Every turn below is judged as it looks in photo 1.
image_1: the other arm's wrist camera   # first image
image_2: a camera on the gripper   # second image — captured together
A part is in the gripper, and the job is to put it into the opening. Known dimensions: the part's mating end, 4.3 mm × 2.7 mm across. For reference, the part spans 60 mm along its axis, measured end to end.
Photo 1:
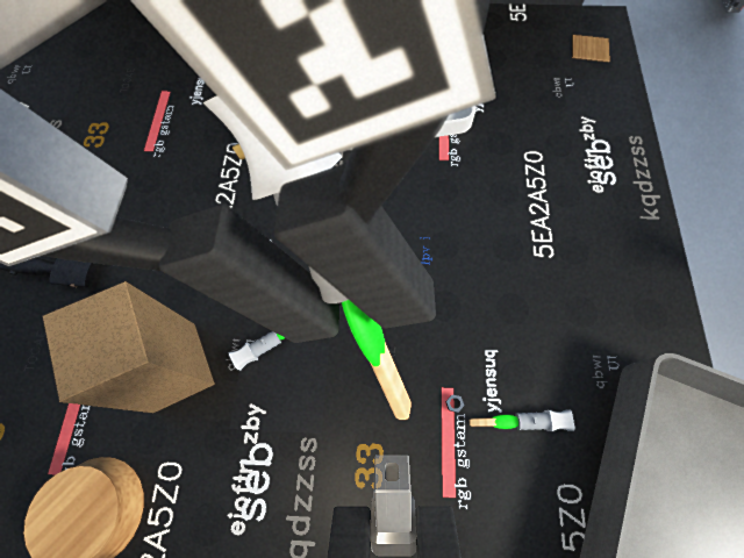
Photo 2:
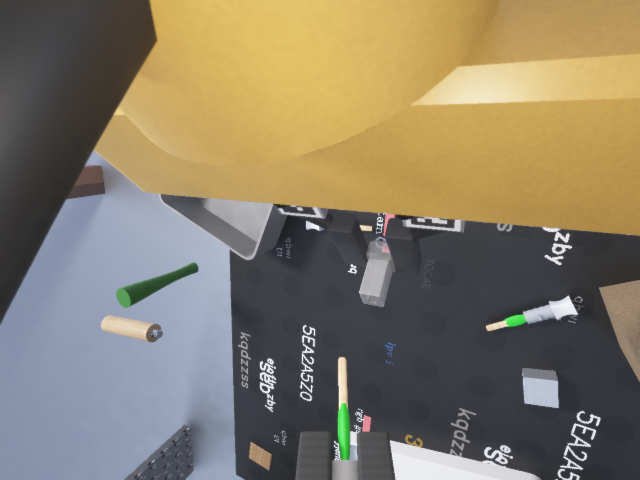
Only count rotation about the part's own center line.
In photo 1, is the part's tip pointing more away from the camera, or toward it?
Away
